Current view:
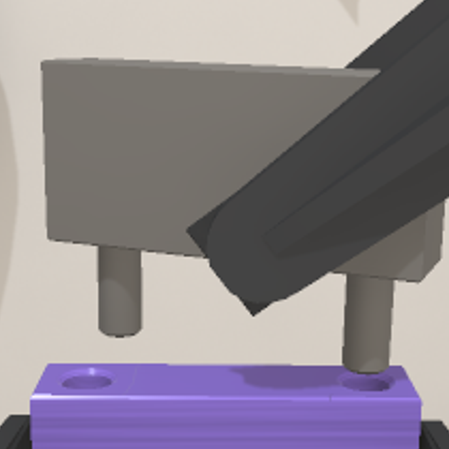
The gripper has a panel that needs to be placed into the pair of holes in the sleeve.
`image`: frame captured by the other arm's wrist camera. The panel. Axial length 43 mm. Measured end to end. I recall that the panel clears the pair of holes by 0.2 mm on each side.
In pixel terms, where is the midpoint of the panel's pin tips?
(237, 349)
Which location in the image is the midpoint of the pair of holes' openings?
(227, 379)
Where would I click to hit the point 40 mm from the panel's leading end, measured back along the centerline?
(242, 86)
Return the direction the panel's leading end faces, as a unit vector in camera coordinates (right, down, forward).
[-0.03, 0.96, 0.26]
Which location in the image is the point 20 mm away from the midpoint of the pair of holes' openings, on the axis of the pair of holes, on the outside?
(229, 246)
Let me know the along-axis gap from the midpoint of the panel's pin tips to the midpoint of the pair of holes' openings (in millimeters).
2 mm
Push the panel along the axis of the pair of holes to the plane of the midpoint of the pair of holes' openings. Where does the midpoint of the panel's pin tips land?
(237, 359)
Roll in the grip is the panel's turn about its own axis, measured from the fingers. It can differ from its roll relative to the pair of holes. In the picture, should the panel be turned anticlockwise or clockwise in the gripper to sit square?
anticlockwise
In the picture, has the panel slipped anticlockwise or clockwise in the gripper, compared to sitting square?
clockwise
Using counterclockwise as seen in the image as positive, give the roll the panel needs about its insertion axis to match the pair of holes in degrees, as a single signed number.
23
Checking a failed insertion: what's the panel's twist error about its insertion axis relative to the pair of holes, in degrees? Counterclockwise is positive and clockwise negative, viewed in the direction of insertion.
-23°
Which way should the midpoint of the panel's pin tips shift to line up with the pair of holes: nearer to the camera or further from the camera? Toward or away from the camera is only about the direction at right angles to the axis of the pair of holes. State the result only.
nearer
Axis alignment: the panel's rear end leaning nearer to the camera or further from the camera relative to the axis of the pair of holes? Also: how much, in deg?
0°
